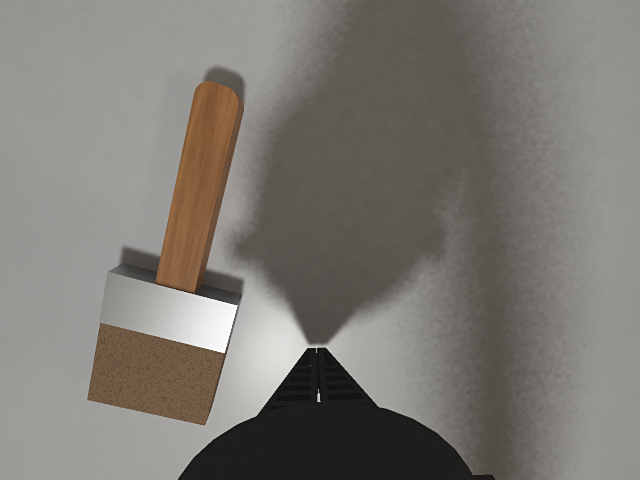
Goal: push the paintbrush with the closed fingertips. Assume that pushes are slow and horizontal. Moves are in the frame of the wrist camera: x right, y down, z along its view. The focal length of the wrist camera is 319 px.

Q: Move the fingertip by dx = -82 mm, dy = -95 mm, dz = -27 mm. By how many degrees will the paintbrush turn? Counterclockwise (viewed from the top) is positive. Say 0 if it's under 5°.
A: 28

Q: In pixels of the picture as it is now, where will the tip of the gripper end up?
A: [126, 156]

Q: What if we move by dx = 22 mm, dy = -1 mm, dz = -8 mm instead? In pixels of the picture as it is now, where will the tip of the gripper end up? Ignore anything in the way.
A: [362, 357]

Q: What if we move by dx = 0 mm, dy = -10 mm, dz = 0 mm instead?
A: [316, 335]
